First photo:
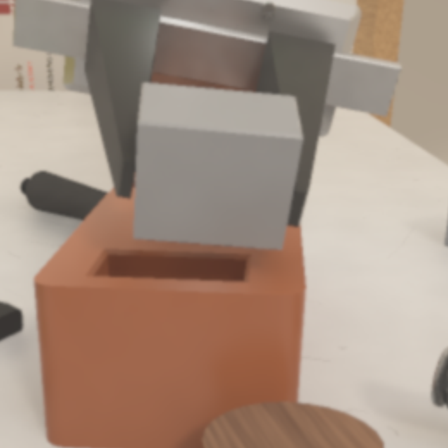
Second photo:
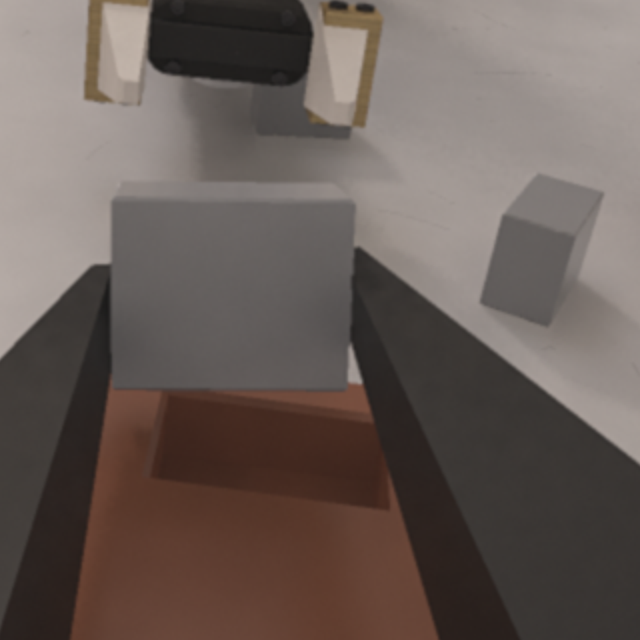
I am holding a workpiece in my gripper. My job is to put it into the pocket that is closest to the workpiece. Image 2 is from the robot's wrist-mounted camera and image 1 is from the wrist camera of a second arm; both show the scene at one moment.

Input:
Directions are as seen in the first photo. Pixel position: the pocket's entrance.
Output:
(172, 264)

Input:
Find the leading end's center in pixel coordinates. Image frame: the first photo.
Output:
(207, 222)

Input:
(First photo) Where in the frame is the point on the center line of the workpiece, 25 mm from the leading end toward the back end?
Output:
(218, 124)

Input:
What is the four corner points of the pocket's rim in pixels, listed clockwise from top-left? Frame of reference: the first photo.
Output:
(107, 250), (247, 255), (244, 280), (90, 274)

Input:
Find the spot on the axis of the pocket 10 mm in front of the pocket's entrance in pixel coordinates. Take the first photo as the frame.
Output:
(172, 225)

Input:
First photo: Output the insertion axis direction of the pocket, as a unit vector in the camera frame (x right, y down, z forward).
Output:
[-0.01, 0.89, 0.45]

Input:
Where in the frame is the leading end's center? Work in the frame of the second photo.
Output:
(227, 372)

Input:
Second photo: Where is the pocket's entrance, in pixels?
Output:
(273, 444)

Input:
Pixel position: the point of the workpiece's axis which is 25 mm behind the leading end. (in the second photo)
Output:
(230, 214)

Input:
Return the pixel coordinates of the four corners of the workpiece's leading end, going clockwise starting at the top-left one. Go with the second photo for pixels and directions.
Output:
(122, 355), (326, 357), (343, 391), (115, 390)

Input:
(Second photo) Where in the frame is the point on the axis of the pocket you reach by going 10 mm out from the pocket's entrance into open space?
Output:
(281, 394)

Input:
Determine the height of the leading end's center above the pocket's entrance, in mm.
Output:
11.3 mm

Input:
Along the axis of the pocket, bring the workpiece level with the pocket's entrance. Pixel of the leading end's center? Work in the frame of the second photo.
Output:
(220, 429)

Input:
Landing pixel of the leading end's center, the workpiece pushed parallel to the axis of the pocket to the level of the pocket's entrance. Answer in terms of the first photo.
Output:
(206, 268)

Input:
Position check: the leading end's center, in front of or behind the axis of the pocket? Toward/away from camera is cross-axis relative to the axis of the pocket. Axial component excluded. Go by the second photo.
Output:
behind

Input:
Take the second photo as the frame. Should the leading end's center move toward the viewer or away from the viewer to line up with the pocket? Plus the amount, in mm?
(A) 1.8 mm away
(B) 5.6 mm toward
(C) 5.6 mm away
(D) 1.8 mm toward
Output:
D

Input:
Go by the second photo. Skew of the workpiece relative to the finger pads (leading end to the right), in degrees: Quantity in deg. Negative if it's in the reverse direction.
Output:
-5

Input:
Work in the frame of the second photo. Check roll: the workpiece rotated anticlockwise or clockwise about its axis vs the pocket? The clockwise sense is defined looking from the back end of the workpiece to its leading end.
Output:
anticlockwise

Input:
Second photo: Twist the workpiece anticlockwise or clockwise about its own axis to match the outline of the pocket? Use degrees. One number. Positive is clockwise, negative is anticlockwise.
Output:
+6

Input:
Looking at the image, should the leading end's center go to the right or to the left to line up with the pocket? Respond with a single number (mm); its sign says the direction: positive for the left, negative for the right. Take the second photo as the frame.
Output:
-8.9

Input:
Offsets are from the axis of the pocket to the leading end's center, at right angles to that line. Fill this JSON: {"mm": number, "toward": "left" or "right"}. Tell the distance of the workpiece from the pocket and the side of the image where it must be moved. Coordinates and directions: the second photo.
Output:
{"mm": 8.9, "toward": "right"}

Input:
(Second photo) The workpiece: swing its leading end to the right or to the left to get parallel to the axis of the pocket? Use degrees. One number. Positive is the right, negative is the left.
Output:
-6

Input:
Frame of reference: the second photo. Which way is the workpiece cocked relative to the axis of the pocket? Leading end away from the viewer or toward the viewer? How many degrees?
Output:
toward, 18 degrees

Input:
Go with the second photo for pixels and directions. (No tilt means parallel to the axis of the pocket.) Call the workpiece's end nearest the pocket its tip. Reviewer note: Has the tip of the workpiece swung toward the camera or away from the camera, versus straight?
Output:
The tip has swung 18° toward the camera.
